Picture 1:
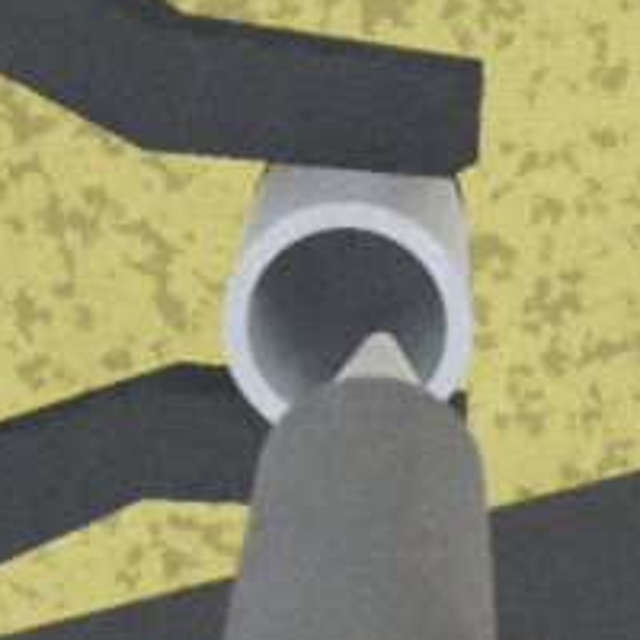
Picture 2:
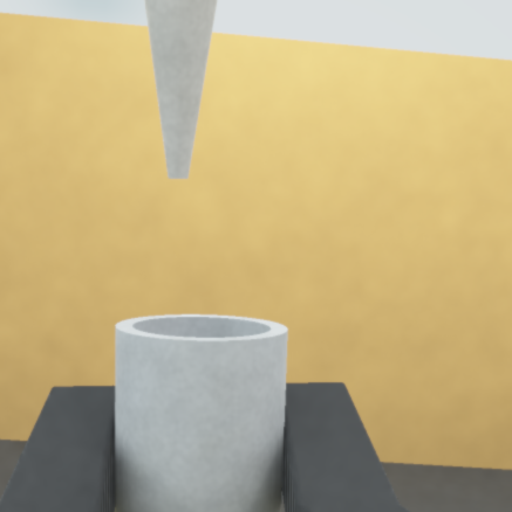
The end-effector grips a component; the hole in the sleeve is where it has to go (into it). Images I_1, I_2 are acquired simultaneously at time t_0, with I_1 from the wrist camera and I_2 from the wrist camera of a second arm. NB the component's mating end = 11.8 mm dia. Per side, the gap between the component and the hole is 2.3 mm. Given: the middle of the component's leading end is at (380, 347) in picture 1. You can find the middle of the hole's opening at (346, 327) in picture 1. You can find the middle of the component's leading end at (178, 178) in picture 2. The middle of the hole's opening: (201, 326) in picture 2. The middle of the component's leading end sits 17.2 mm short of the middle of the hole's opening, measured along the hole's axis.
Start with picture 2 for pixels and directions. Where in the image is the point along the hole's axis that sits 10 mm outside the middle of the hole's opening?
(203, 241)
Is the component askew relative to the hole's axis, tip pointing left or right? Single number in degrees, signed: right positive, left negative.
0.0
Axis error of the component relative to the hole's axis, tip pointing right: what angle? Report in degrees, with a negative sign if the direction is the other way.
0.0
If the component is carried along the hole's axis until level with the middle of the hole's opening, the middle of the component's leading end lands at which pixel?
(175, 322)
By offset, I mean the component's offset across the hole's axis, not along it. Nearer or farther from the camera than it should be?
farther
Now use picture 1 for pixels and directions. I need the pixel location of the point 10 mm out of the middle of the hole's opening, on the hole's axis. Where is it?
(342, 360)
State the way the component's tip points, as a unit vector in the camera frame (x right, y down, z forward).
[-0.01, -0.38, 0.92]
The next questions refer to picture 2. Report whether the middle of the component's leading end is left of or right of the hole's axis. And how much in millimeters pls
3 mm left
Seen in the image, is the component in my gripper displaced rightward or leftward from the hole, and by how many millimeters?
Leftward, 3 mm
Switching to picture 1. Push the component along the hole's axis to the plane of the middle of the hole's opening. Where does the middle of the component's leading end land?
(384, 290)
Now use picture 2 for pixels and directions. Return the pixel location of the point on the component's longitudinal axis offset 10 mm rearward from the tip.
(179, 91)
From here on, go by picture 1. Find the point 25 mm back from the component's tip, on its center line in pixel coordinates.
(373, 449)
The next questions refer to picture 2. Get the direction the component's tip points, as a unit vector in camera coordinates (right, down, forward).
[-0.02, 0.98, 0.17]
